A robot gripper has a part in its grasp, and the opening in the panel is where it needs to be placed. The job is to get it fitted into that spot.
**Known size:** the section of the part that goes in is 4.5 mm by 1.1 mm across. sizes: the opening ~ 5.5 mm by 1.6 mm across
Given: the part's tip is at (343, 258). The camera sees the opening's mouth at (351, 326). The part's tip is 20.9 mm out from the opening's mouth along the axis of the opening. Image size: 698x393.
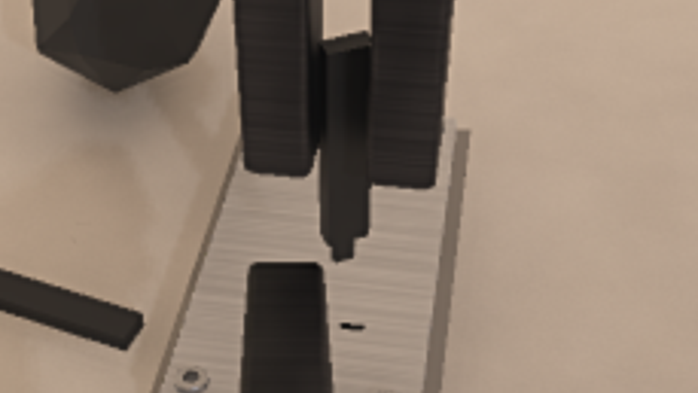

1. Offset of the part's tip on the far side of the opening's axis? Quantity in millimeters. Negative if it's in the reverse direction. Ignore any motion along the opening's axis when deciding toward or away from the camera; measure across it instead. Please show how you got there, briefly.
Tip at (343, 258), opening at (351, 326)
Gap along the axis ≈ 20.9 mm
Pushed straight in, it lands at (342, 338)
Its miss has a component of 12.0 px towards the camera
Scale that way ≈ 3.86 px/mm
Offset = 12.0 / 3.86 = 3.1 mm
So: -3.1

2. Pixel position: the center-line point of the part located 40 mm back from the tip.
(347, 67)

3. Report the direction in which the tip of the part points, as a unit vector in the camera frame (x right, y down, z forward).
[0.03, 0.70, 0.71]

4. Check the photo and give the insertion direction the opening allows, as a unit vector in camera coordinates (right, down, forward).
[0.03, 0.70, 0.71]

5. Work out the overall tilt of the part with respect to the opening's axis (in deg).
0°
